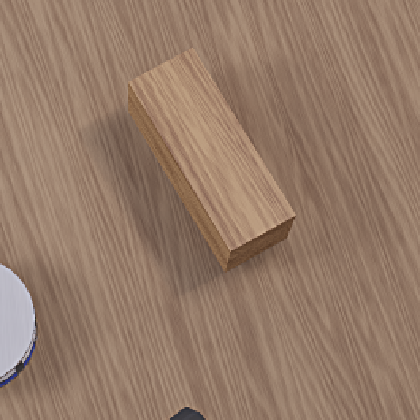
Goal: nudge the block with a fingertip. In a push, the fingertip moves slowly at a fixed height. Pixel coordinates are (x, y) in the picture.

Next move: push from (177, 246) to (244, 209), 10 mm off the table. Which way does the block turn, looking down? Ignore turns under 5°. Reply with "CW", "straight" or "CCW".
CCW
